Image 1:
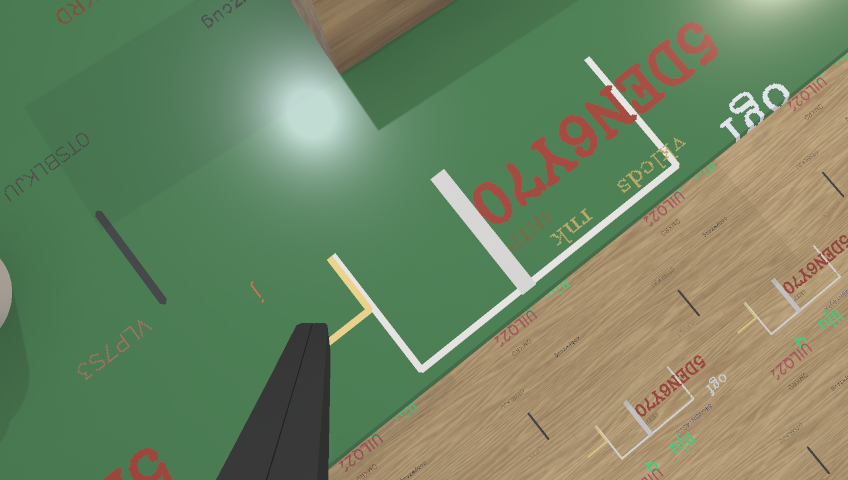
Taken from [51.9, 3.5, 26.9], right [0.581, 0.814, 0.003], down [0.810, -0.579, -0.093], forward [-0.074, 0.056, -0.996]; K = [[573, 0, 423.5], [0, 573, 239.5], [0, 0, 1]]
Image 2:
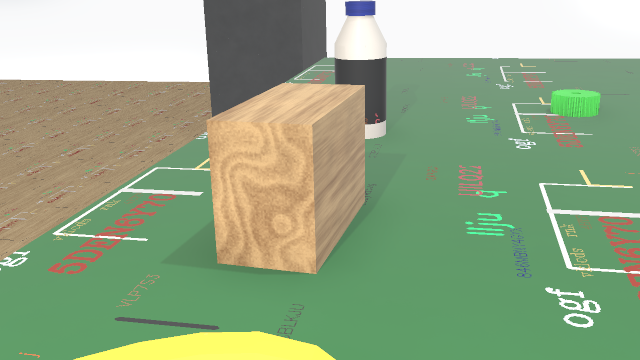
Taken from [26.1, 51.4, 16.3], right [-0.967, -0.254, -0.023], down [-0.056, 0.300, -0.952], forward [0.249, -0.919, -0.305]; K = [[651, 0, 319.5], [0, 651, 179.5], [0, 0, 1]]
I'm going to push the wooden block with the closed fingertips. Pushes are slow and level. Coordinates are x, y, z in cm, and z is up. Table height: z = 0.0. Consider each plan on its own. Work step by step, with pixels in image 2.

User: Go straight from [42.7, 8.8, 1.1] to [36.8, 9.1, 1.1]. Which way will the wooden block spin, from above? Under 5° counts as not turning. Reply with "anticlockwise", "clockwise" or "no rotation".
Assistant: Center of mass: [297, 166]
Path: [254, 190] to [330, 196]
Looking along the push, its line passes 3.7 cm left of the center of mass.
Pushing on the left turns it clockwise.
Answer: clockwise

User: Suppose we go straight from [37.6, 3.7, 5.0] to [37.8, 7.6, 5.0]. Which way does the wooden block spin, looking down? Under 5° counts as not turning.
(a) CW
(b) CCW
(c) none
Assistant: Center of mass: [297, 166]
Path: [336, 125] to [322, 137]
Looking along the push, its line passes 0.1 cm left of the center of mass.
That leaves almost no lever to turn it.
Answer: c

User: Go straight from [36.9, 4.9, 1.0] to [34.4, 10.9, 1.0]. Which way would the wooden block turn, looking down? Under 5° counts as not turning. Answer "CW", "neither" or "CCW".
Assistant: Center of mass: [297, 166]
Path: [343, 179] to [359, 208]
Looking along the push, its line passes 4.1 cm left of the center of mass.
Pushing on the left turns it clockwise.
Answer: CW
